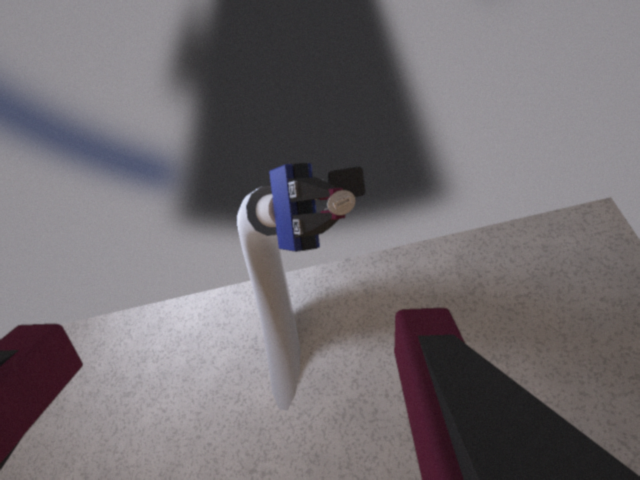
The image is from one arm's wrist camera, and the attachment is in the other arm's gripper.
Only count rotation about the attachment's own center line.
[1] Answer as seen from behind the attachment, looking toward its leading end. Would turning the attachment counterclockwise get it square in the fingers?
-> Yes
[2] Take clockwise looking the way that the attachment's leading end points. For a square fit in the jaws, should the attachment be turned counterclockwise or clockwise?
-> Counterclockwise
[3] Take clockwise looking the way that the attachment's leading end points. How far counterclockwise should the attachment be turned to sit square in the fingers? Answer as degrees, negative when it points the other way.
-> 18
